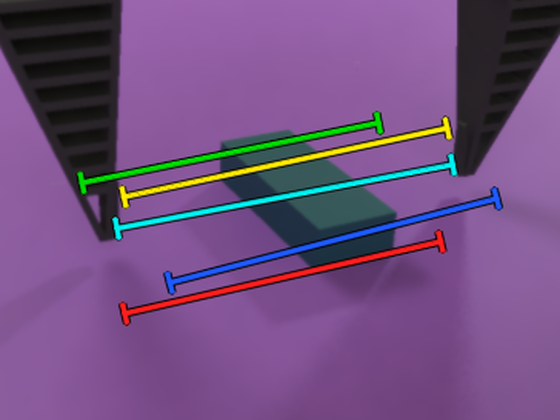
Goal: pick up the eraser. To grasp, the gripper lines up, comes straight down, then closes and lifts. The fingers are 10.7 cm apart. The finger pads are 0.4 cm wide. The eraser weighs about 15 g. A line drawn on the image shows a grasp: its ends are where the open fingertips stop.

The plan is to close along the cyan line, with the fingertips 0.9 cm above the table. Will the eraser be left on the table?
No
